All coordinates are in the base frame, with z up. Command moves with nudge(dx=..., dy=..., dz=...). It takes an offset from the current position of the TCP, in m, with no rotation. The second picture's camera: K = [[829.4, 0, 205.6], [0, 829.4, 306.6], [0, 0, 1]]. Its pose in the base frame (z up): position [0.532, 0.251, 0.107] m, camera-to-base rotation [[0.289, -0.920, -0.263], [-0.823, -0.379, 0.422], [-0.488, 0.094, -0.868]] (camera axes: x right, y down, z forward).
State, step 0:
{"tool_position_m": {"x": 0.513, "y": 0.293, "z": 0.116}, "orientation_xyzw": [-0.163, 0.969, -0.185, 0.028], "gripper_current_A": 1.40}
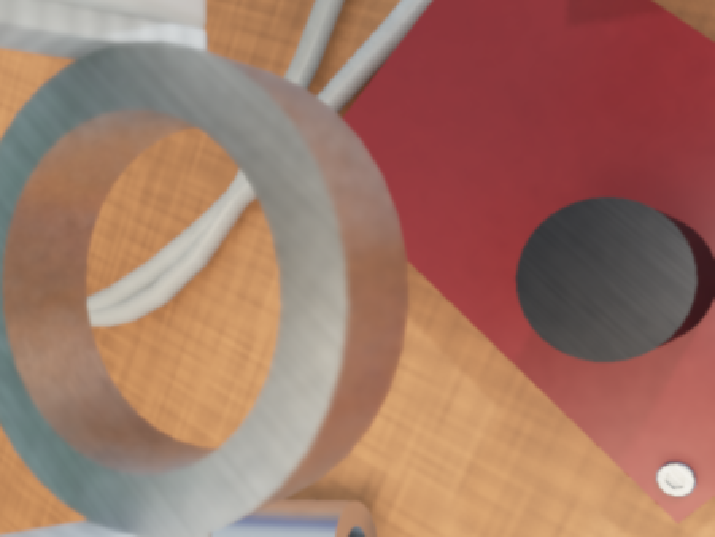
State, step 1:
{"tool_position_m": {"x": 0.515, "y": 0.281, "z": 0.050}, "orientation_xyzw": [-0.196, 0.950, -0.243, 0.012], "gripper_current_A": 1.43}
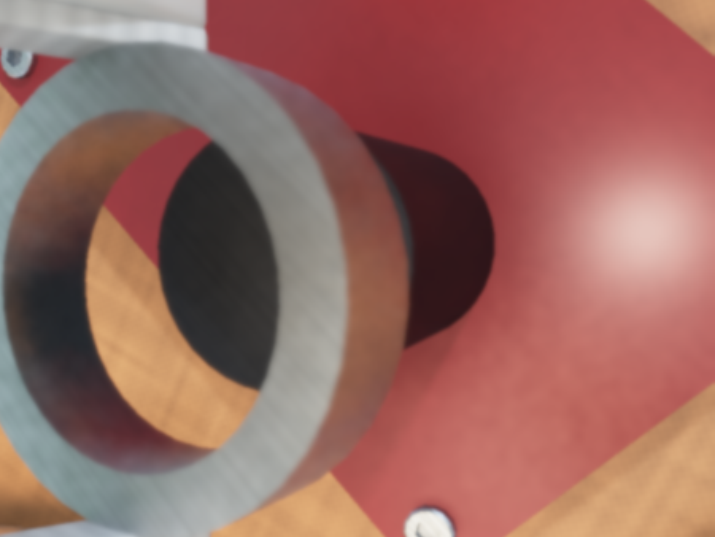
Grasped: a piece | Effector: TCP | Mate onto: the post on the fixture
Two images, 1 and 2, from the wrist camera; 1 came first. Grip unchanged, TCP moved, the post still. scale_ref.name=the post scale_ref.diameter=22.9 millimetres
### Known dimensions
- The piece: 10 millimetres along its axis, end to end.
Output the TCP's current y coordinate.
0.281
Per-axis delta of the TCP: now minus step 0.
{"x": 0.002, "y": -0.012, "z": -0.066}
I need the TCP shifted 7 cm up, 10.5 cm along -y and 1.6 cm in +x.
nudge(dx=0.016, dy=-0.105, dz=0.070)
